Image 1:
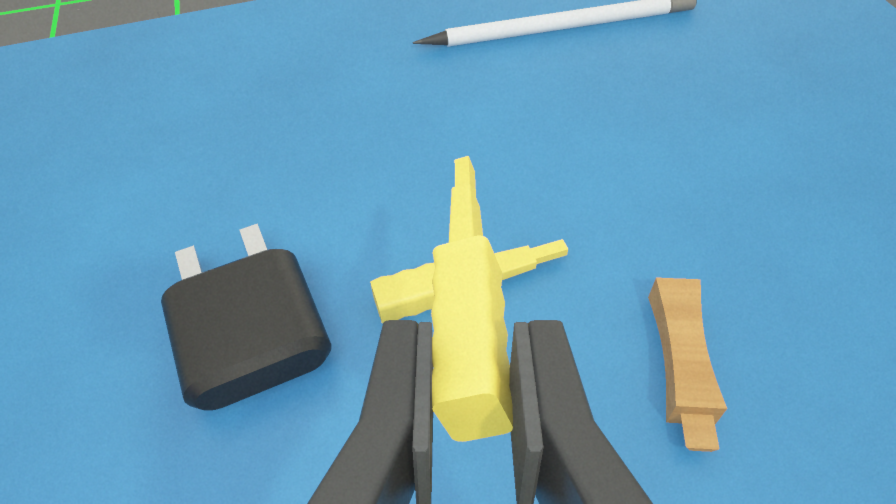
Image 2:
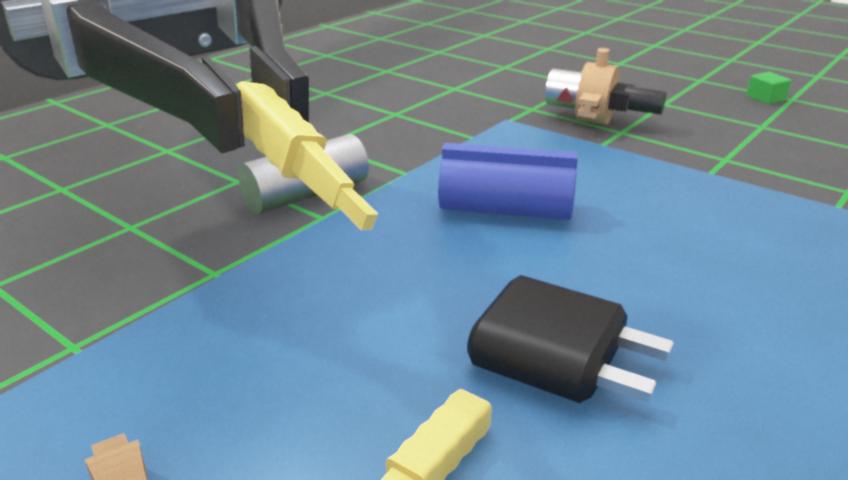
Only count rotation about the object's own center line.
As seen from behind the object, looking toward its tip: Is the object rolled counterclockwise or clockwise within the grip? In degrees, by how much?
20 degrees counterclockwise
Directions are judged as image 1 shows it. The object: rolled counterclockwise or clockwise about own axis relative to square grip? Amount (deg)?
20 degrees counterclockwise
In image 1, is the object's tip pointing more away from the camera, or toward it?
Away
